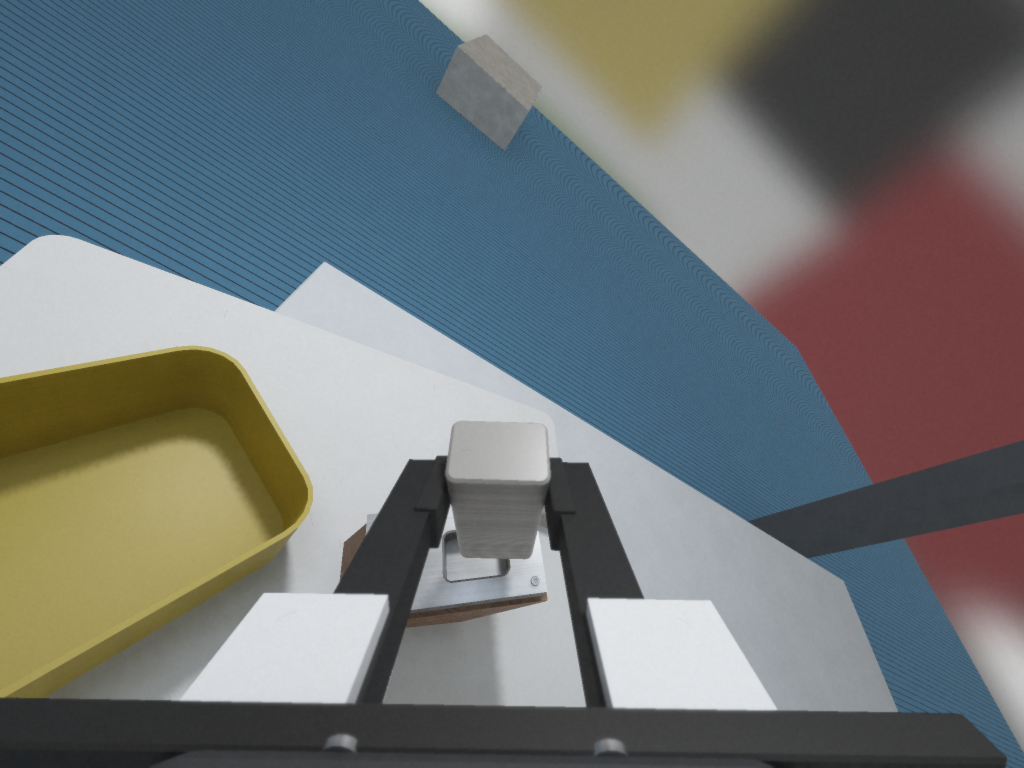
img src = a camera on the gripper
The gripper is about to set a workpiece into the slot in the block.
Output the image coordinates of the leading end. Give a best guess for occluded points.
(496, 532)

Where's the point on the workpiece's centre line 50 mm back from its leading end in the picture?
(498, 480)

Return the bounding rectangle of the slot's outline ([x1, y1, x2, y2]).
[443, 526, 509, 581]

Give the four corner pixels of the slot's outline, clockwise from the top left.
(443, 533), (504, 526), (509, 573), (444, 581)

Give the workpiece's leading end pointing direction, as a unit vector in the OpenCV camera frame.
[-0.04, 0.66, 0.75]

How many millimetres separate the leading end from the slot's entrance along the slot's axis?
Unclear when looking along the axis: probably 23 to 46 mm. A look from the side would settle it.

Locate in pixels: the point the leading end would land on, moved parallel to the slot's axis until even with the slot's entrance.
(494, 549)

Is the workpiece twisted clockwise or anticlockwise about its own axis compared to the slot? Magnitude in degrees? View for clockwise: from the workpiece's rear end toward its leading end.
clockwise, 8°

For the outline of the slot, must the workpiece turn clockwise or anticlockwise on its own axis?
anticlockwise

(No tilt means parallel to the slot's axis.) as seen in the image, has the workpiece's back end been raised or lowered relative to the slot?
it's been raised.

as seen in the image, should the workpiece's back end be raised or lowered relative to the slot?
it should be lowered.

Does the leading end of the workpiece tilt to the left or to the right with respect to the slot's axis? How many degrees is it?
right, 2°

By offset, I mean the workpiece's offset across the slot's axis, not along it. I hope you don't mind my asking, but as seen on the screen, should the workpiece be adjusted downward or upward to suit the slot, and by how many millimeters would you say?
Downward, 2 mm

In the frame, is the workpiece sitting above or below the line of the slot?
Above
